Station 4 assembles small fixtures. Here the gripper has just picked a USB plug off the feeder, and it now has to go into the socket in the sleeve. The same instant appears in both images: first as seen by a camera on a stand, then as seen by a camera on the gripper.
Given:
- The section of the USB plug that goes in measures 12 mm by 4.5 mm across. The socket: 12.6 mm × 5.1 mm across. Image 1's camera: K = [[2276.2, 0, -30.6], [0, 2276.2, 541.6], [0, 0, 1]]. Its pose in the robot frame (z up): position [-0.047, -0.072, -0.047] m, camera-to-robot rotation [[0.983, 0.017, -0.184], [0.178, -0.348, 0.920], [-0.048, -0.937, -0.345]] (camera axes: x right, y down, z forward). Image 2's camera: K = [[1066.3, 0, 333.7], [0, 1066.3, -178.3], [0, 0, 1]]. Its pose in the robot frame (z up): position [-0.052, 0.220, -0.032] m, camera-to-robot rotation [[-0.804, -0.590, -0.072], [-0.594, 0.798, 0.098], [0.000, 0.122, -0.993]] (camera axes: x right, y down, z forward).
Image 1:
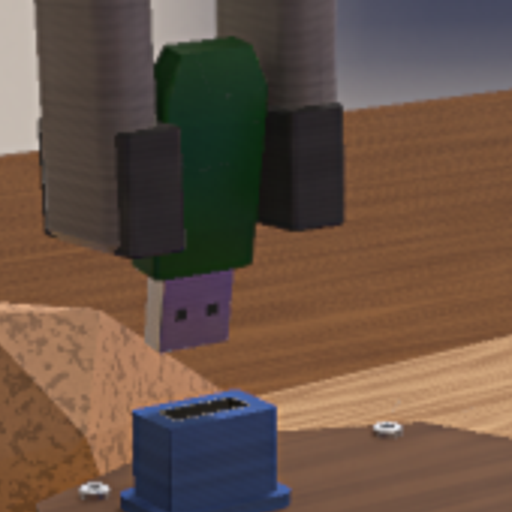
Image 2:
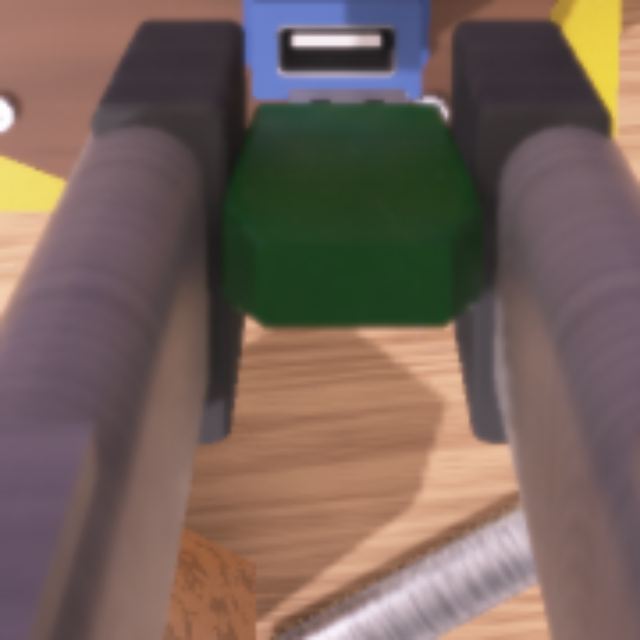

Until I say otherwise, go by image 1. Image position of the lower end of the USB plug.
[186, 342]
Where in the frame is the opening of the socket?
[203, 408]
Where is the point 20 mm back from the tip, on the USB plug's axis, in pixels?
[195, 213]
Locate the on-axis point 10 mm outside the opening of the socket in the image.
[203, 343]
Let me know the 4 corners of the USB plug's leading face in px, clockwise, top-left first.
[143, 343], [212, 330], [228, 341], [158, 354]
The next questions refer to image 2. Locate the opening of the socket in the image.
[336, 50]
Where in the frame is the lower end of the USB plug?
[346, 111]
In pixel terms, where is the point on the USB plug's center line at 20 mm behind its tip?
[349, 168]
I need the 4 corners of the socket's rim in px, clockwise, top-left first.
[279, 28], [393, 28], [393, 73], [279, 73]
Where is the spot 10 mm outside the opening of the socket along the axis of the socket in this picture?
[337, 83]
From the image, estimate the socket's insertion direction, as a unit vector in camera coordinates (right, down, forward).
[0.00, -0.12, 0.99]
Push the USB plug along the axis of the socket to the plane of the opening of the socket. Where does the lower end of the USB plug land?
[345, 77]
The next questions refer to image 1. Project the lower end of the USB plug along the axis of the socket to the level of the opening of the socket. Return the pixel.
[187, 404]
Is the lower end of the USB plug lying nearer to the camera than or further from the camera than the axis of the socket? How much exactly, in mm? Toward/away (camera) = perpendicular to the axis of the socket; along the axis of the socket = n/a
2.1 mm further
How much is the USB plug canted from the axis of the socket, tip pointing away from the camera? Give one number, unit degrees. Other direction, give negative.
+8
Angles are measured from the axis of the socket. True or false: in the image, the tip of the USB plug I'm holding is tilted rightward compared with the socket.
False
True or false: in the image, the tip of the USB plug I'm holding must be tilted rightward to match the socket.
True
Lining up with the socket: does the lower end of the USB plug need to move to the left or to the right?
Right
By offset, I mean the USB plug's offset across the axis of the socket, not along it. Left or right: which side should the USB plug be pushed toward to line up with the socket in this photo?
right
